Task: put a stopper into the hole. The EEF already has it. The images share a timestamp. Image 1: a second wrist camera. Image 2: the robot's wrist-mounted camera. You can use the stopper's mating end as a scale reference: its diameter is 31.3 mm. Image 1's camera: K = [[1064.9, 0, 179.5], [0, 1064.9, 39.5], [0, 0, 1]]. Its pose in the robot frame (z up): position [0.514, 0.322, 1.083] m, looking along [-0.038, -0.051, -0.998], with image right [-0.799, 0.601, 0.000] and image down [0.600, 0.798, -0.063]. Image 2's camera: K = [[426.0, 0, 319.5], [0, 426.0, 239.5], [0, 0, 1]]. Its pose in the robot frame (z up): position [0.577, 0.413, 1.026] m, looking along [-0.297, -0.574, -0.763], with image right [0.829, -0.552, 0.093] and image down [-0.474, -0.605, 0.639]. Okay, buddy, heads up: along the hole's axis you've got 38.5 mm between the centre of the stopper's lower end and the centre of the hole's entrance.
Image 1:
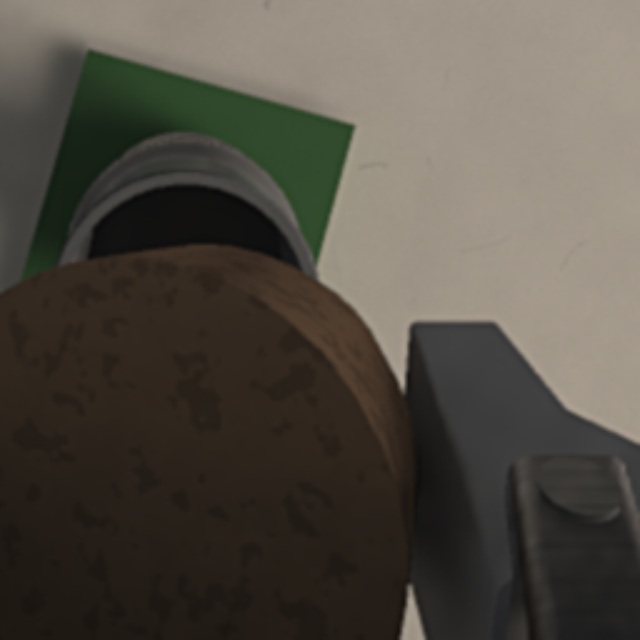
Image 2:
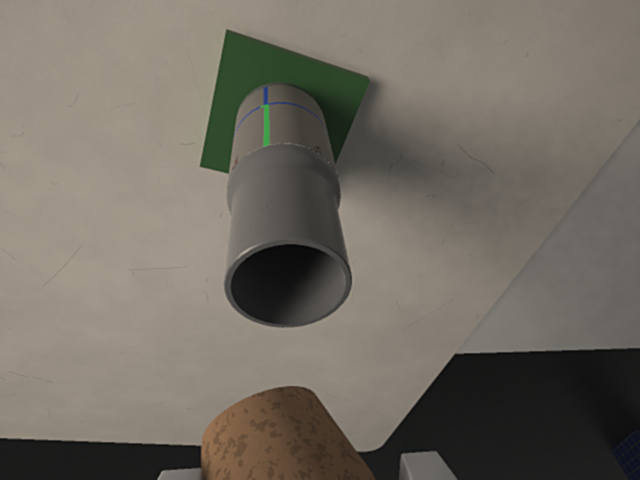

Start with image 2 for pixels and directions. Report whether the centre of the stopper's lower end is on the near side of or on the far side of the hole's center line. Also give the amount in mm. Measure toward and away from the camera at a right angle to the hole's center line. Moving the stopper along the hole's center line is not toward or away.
1.2 mm to the near side
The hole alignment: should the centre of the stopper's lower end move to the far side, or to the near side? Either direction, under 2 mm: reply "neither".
neither
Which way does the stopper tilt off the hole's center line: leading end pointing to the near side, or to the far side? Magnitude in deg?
2 degrees to the near side
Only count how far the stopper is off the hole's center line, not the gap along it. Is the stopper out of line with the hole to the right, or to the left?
left
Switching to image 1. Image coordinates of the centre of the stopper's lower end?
x=261, y=398
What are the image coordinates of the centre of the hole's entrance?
x=185, y=307
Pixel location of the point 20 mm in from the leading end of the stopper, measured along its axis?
x=200, y=461
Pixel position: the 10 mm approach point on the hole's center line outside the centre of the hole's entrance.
x=186, y=322
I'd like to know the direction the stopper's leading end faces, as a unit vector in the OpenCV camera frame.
[0.30, 0.08, 0.95]
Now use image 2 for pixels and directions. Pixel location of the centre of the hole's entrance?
x=288, y=287
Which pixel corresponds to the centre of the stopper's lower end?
x=262, y=422
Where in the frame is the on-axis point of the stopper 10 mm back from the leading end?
x=278, y=472
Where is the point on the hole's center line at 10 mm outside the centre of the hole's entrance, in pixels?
x=290, y=316
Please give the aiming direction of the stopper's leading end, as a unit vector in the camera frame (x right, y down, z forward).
[-0.38, -0.62, 0.68]
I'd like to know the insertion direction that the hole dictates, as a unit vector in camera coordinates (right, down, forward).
[-0.09, -0.64, 0.76]
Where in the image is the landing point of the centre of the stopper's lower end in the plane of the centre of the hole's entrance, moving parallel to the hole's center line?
x=263, y=285
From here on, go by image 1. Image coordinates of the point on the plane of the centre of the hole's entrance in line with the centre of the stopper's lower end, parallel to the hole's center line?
x=238, y=316
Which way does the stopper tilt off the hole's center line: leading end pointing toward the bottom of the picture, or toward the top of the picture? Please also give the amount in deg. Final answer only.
1 degree down
